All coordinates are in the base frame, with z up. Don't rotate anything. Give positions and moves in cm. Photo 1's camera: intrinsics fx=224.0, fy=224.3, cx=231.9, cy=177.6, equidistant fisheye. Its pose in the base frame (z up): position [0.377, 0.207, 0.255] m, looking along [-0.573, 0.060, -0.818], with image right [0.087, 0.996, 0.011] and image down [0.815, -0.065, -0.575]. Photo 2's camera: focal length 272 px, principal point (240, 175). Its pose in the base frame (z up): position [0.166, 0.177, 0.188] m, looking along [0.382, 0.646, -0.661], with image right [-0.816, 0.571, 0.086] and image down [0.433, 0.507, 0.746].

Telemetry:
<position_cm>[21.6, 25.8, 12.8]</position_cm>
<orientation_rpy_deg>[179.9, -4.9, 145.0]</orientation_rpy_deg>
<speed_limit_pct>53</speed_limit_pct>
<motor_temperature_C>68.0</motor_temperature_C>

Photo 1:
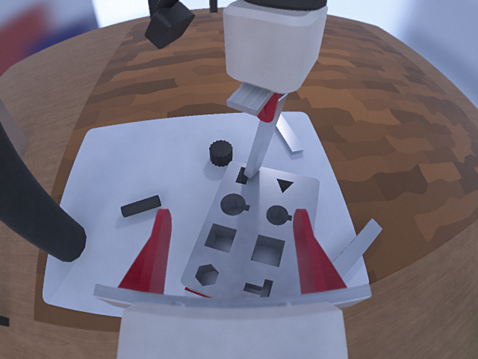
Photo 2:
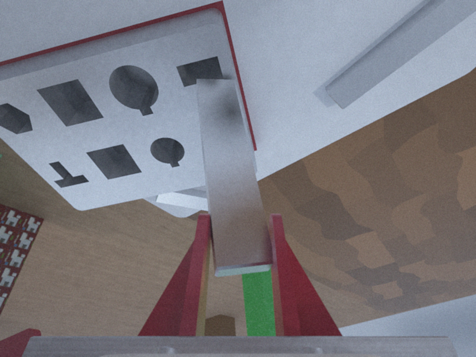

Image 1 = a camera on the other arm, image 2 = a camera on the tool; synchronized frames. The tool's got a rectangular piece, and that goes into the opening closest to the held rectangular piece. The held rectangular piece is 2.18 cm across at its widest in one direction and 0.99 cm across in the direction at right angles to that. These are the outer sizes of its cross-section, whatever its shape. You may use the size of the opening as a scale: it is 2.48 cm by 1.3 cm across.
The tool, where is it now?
[21.6, 25.8, 12.8]
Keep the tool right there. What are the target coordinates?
[21.6, 25.8, 12.8]
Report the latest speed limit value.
53%
